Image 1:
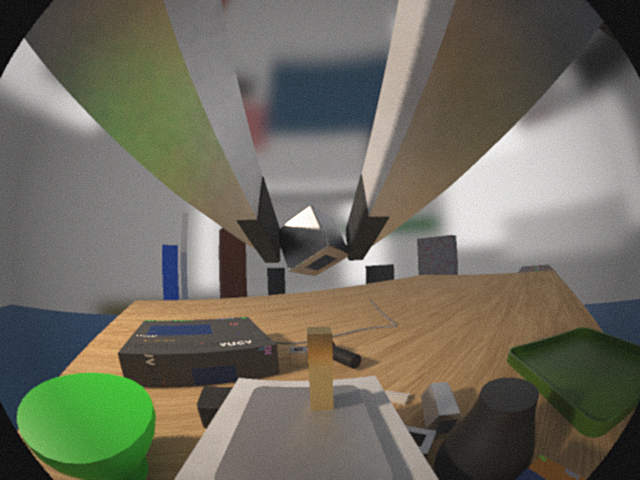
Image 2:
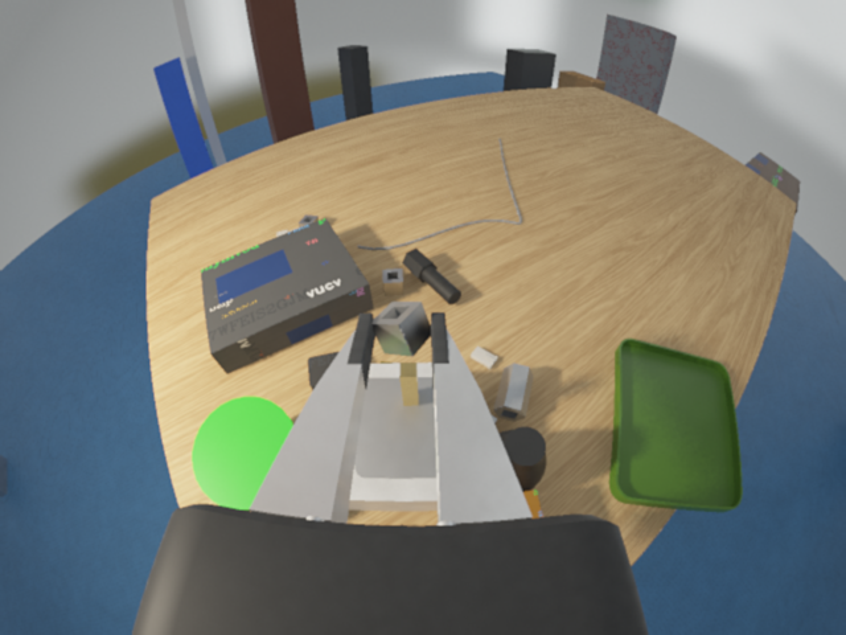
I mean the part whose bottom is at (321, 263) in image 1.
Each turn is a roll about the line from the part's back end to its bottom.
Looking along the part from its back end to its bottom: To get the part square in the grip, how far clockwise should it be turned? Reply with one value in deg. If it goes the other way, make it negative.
-34

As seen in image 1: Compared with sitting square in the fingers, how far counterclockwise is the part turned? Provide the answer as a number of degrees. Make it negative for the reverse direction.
34

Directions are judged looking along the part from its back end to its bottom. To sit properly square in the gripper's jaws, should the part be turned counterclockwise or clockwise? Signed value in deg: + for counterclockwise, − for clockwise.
34
